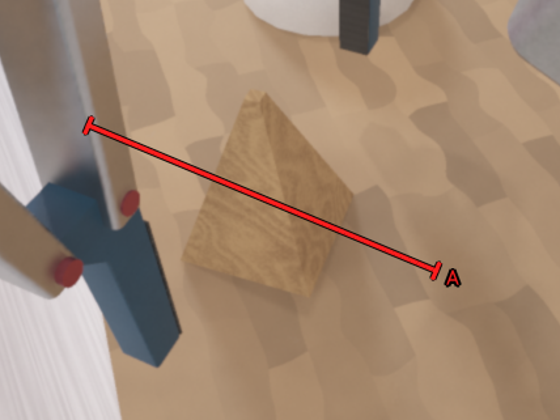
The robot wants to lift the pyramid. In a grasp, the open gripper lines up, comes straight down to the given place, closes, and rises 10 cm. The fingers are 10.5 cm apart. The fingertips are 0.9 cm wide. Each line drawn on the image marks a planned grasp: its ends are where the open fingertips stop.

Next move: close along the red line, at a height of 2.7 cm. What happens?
It's held firmly, and lifts cleanly.
